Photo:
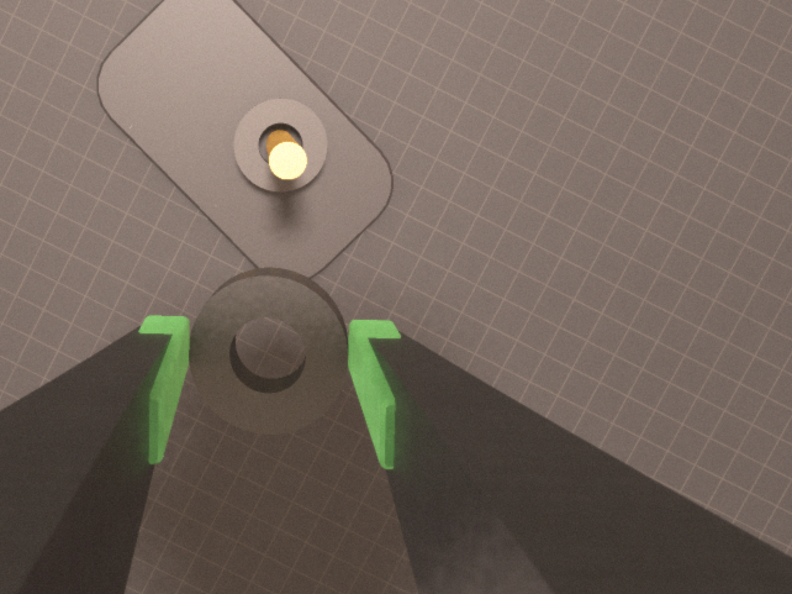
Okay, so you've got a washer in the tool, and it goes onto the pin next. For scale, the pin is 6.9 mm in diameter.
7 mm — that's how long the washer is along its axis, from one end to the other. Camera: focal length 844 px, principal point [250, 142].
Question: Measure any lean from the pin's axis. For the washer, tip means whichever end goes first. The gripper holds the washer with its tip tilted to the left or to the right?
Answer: The tip is tilted to the right.
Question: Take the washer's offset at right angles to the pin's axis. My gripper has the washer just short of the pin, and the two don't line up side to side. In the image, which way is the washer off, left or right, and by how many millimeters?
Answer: Left, 4 mm
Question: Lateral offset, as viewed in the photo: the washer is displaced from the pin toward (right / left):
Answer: Left
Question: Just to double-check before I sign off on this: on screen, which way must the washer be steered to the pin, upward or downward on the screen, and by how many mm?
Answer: Upward, 25 mm
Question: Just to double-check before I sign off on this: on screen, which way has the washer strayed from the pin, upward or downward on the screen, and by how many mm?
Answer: Downward, 25 mm
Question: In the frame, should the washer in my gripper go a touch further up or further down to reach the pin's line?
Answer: up
